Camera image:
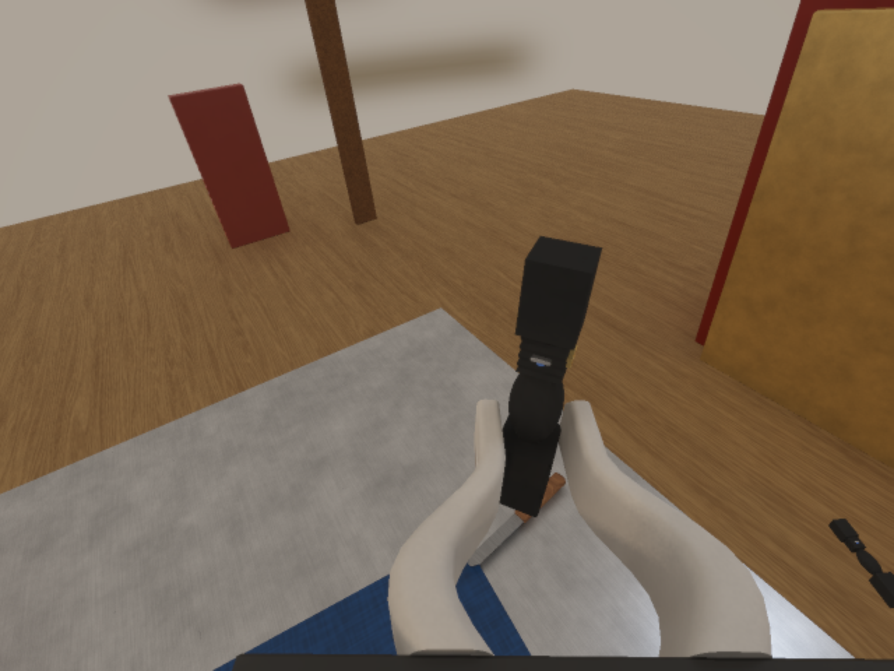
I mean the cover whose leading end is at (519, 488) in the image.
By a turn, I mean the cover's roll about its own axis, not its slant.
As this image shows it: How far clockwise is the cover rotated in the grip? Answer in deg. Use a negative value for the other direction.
+24
